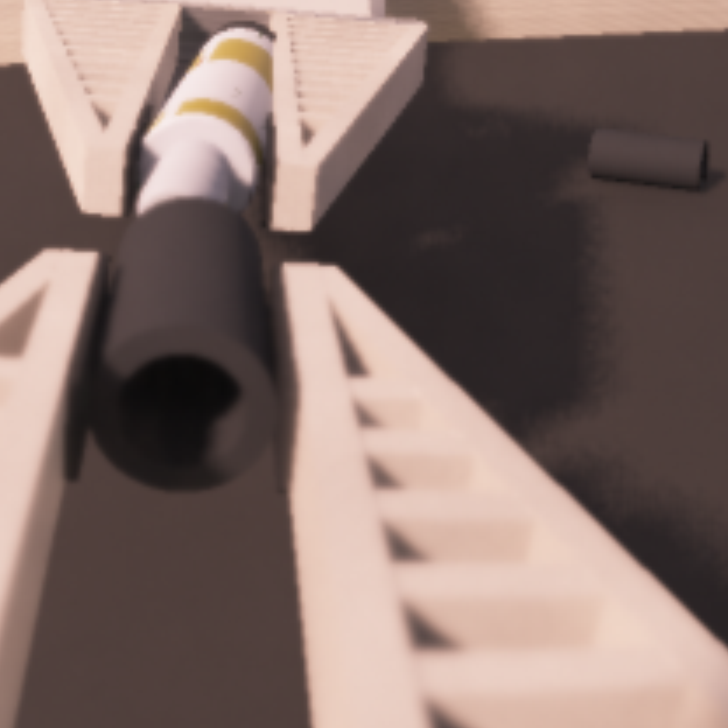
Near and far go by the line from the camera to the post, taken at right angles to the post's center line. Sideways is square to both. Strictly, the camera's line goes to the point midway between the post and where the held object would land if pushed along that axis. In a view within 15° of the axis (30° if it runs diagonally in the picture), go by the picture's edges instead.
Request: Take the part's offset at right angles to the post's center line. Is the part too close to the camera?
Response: Yes.
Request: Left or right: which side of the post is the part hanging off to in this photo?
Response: right
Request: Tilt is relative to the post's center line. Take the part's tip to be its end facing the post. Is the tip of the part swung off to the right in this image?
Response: No.
